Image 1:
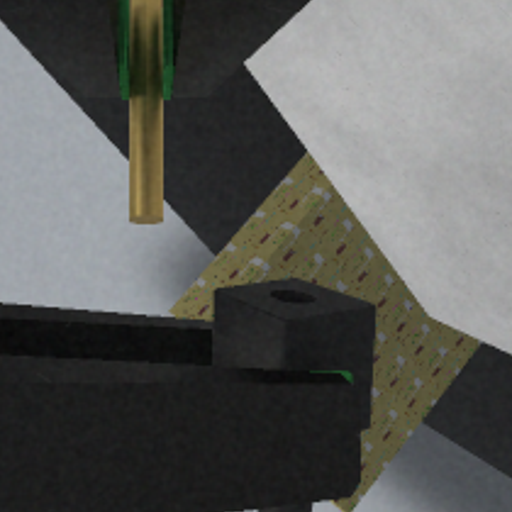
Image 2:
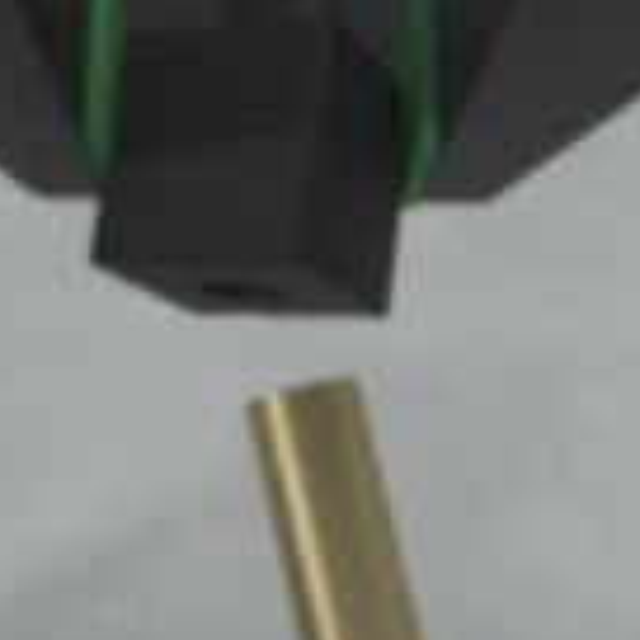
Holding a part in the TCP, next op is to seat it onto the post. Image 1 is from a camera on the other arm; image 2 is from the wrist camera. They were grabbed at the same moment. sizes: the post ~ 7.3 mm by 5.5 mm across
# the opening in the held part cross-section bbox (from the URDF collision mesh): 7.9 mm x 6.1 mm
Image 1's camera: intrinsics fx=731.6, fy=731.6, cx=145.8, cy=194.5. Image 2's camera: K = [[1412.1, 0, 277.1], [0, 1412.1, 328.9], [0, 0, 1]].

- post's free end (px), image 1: [146, 220]
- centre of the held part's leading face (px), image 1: [292, 296]
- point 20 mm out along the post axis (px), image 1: [146, 349]
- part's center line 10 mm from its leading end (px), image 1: [289, 359]
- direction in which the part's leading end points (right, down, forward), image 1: [0.01, -0.99, -0.13]
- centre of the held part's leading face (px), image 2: [241, 292]
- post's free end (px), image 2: [301, 392]
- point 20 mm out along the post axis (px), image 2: [229, 95]
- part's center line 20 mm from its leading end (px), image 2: [273, 55]
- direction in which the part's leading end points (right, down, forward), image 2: [-0.13, 0.97, -0.19]
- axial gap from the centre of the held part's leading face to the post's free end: 12 mm
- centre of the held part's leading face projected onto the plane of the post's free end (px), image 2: [276, 440]
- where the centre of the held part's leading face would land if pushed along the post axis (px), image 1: [288, 218]
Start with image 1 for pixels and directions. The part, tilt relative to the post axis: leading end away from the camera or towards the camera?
towards
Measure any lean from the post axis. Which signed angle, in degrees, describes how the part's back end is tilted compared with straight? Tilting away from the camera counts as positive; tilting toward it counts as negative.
+20°
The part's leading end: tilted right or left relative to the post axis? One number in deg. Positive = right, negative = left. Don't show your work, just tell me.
+3
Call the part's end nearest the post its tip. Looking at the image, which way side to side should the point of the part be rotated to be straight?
Left
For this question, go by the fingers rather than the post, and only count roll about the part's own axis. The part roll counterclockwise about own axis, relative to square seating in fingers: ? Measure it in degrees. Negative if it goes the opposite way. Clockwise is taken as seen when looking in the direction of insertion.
-28
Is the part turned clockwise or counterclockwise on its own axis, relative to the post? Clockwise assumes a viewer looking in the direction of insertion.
clockwise
